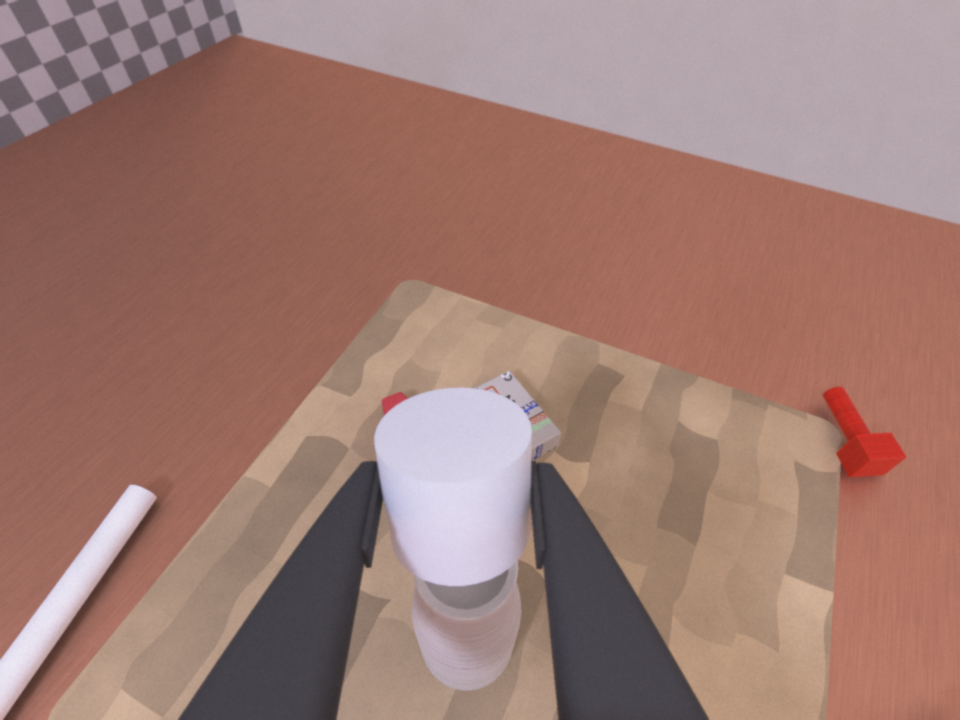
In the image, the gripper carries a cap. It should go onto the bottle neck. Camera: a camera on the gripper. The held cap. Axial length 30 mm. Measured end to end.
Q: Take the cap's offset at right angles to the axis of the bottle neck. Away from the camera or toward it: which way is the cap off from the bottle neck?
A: away

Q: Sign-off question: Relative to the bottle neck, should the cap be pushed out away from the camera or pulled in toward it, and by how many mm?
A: In toward the camera, 0.7 mm

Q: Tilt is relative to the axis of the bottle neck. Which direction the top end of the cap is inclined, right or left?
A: It is inclined to the left.

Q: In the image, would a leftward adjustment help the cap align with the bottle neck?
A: No

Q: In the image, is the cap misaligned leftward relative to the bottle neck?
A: Yes

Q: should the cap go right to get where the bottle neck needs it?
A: yes

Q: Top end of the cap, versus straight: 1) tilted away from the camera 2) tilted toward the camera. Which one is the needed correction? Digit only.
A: 2

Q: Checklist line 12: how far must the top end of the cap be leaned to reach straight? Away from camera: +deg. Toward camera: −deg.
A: -22°
